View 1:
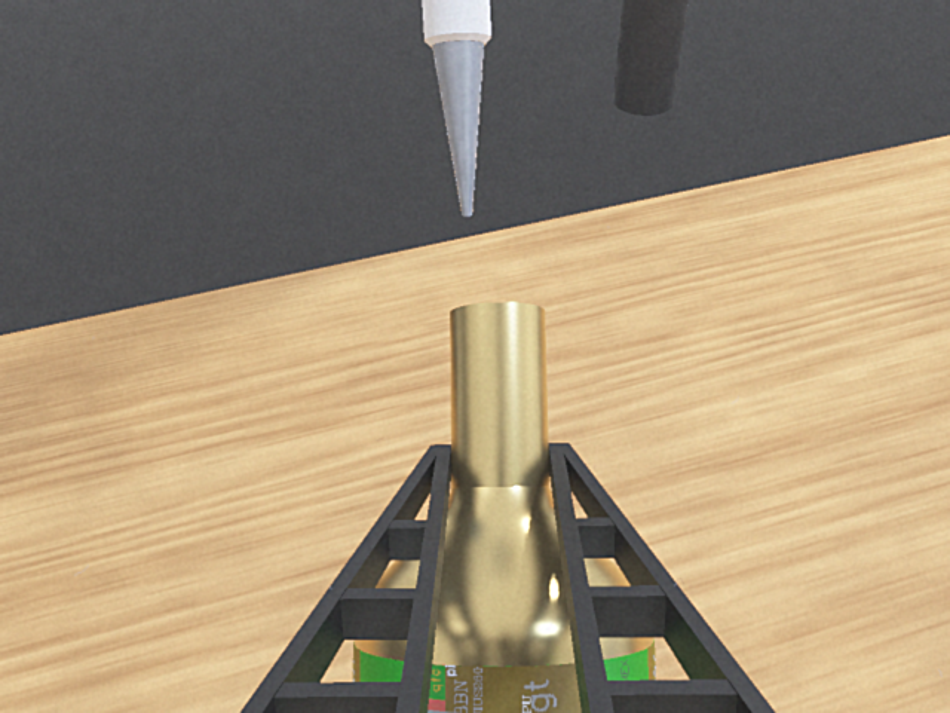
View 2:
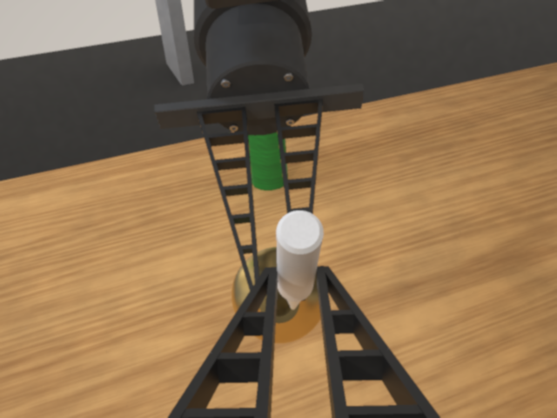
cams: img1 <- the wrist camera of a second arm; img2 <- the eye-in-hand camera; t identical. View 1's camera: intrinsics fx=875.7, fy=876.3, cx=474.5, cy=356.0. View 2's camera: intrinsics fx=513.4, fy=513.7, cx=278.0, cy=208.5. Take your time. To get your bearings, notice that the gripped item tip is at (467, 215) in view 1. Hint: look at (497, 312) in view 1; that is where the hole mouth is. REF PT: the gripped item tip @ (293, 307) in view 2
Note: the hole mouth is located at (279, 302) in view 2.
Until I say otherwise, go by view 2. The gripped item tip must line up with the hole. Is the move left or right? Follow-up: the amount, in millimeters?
left, 5 mm
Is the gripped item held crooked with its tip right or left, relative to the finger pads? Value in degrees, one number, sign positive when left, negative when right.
2
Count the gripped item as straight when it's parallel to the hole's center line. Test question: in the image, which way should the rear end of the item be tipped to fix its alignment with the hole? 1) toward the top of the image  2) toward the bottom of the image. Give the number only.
2
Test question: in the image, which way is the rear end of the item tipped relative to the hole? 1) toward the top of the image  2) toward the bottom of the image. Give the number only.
1
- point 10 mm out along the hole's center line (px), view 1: (496, 255)
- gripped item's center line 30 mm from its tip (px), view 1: (457, 35)
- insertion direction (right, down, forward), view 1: [0.01, 0.99, -0.15]
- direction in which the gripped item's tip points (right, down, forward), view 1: [0.05, 0.98, 0.17]
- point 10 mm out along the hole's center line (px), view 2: (279, 304)
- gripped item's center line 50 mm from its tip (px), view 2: (297, 262)
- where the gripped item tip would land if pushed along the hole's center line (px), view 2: (291, 303)
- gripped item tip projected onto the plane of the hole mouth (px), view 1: (468, 313)
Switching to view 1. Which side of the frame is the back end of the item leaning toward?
Left
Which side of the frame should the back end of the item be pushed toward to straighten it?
Right
